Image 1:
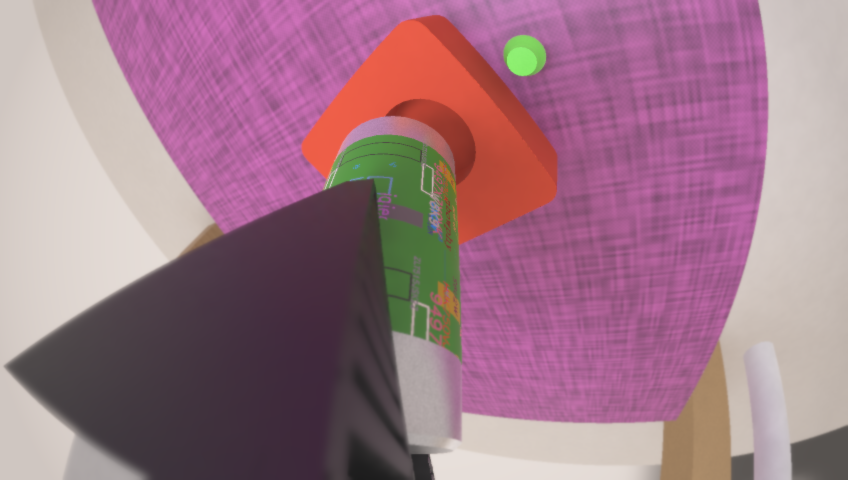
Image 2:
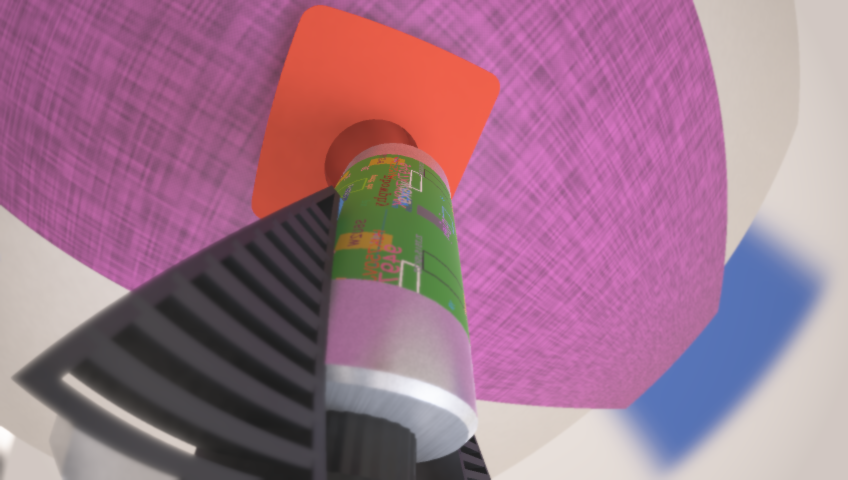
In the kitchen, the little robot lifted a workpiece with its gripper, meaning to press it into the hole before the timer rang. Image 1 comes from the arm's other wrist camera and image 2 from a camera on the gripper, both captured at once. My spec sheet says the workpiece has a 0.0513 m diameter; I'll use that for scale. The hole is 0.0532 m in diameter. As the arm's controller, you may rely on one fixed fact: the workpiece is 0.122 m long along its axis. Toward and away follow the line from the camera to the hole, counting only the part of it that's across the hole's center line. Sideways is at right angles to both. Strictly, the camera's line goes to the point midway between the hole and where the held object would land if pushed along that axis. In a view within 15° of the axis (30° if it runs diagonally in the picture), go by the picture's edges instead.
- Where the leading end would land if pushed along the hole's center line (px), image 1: (420, 137)
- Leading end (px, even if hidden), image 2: (394, 194)
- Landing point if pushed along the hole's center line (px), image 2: (381, 172)
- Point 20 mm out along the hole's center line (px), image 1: (410, 165)
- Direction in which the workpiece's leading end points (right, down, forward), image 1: [0.04, -0.75, 0.66]

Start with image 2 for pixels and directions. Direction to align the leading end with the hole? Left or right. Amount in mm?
Left, 2.6 mm

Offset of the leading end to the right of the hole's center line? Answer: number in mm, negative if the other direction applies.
+2.6

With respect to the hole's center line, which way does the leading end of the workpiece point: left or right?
Right

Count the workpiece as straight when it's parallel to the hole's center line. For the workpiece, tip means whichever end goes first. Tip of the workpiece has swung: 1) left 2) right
2
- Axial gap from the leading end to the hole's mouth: 30.0 mm
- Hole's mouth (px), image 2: (373, 167)
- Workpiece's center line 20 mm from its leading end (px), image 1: (390, 195)
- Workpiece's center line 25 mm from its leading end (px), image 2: (389, 222)
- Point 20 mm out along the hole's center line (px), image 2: (380, 180)
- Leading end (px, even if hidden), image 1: (396, 165)
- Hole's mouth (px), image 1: (425, 147)

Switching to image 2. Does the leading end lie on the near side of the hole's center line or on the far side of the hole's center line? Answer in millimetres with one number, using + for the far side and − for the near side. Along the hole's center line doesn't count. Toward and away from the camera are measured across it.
+5.2

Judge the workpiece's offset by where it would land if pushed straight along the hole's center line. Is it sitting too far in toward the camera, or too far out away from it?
Too far out away from it

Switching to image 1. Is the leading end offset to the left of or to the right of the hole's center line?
Left

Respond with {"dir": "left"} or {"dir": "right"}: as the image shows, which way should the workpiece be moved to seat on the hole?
{"dir": "right"}

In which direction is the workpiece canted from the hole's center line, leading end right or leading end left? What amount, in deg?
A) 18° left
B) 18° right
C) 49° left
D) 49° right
A
